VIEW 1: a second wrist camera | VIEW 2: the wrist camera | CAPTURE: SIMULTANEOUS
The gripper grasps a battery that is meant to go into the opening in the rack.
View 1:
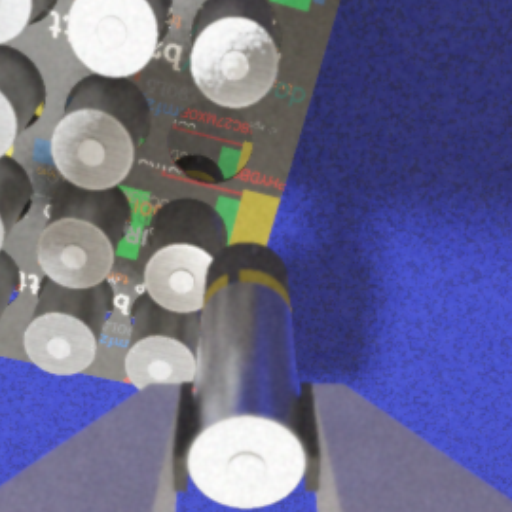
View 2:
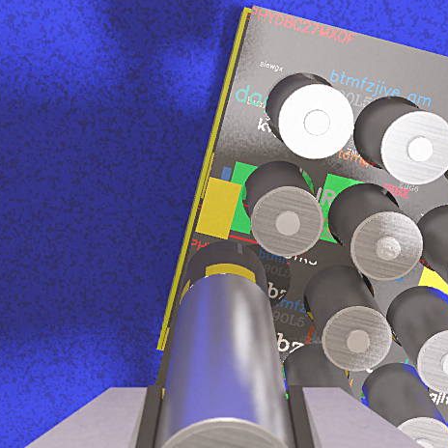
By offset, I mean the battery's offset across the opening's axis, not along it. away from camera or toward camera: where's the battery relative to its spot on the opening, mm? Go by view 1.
away from camera, 16 mm
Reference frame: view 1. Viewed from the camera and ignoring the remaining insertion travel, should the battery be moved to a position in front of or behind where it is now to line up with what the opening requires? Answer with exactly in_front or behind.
in_front
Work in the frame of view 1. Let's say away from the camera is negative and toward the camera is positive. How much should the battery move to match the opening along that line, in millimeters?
+16 mm
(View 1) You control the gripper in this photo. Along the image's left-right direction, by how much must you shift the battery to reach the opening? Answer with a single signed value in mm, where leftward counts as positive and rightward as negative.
+10 mm
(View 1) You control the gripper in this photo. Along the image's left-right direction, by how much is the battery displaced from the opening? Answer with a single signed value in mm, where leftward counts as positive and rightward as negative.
-10 mm
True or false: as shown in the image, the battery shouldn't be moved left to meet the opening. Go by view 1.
False
